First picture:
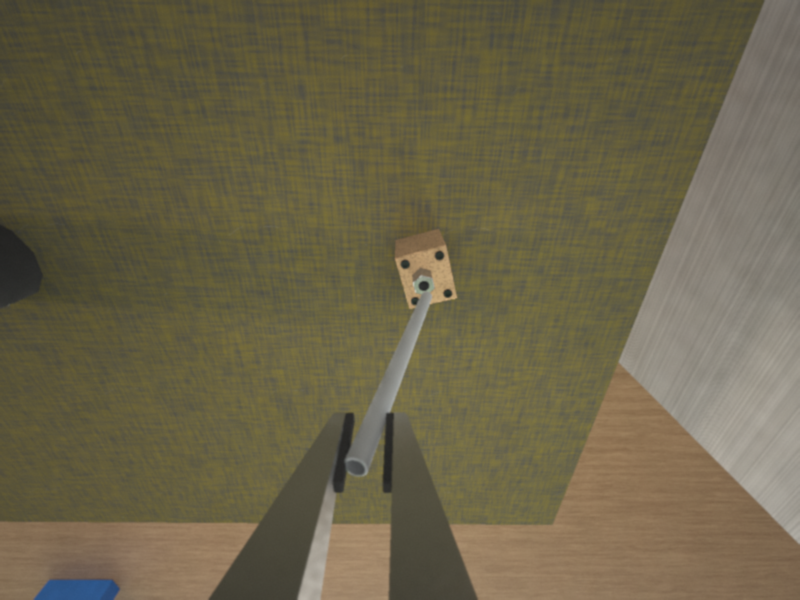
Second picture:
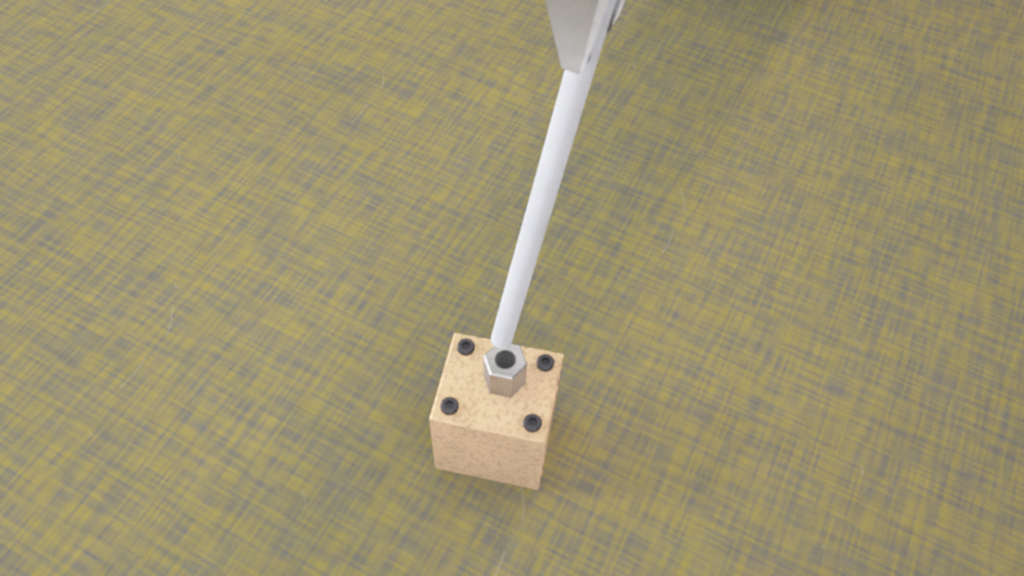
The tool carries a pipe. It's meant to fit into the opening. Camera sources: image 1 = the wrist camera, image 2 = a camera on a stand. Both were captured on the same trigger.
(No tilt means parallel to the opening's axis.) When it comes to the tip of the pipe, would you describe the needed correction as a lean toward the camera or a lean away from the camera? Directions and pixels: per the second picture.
Away

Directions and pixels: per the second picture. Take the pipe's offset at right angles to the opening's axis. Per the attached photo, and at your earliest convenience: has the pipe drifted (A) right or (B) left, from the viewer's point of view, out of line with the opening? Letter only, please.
B

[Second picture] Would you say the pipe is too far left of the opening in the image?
Yes

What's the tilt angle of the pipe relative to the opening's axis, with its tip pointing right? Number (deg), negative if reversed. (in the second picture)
-9

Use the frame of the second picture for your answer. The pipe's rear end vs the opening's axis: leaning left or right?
Right
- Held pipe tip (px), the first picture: (426, 296)
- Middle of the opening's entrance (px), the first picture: (423, 285)
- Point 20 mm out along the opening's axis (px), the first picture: (426, 299)
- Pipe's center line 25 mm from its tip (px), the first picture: (419, 313)
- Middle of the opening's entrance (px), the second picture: (505, 359)
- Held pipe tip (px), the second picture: (501, 340)
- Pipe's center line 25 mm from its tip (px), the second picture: (517, 286)
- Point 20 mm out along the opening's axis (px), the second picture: (506, 327)
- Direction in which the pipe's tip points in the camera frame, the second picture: [-0.19, 0.67, 0.72]
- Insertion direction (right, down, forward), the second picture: [-0.03, 0.55, 0.83]
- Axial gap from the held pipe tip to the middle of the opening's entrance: 12.7 mm
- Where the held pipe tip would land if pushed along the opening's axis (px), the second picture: (500, 359)
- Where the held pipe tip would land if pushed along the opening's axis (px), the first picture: (425, 287)

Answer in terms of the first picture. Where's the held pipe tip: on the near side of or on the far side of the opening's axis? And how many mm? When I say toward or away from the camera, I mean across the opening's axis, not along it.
Far side, 1.5 mm

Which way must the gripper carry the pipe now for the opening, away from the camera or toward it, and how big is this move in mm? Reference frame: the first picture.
Toward the camera, 1.5 mm.

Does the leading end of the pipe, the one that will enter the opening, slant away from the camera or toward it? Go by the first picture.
away
